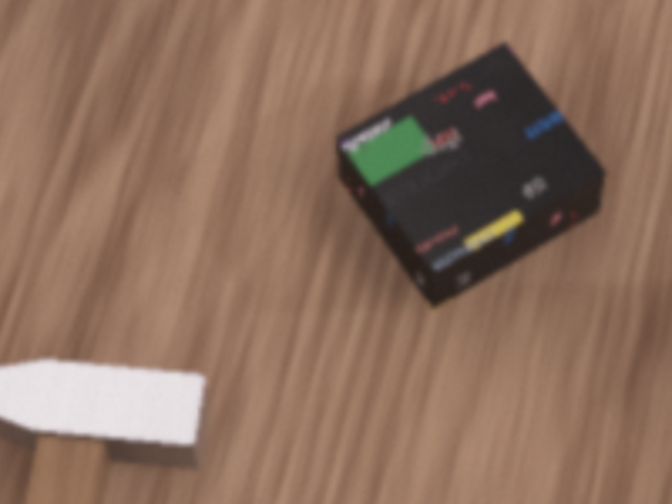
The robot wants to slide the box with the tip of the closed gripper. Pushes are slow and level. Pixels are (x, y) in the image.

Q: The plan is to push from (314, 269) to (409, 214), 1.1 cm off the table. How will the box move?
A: It slides along with almost no turn.
